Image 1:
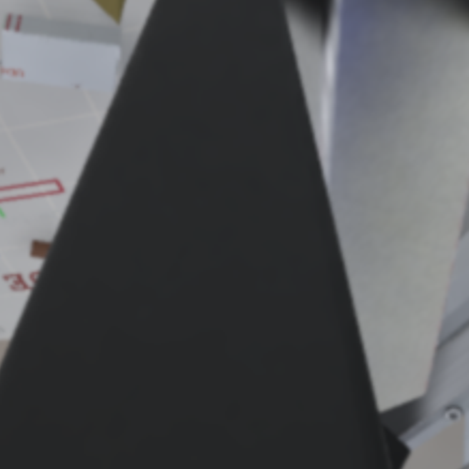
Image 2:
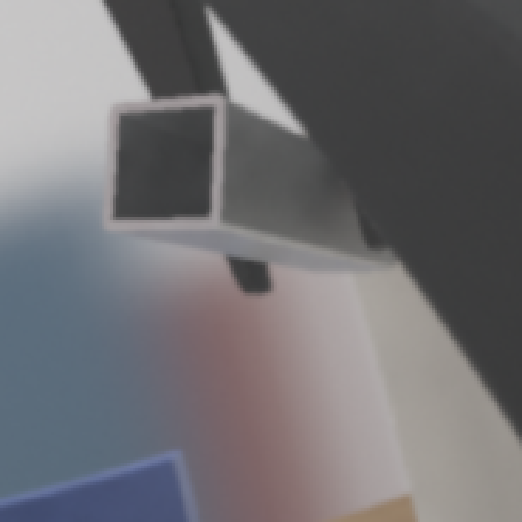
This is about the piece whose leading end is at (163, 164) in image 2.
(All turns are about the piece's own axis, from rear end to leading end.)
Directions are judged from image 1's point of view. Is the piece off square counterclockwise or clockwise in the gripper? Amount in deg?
counterclockwise, 18 degrees
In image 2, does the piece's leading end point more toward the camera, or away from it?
toward
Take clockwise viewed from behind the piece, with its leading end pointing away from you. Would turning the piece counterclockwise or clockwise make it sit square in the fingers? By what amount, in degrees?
clockwise, 18 degrees
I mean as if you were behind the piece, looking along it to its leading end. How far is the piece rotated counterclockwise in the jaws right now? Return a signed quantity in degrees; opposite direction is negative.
18
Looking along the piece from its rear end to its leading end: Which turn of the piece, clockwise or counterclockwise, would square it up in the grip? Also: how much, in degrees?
clockwise, 18 degrees
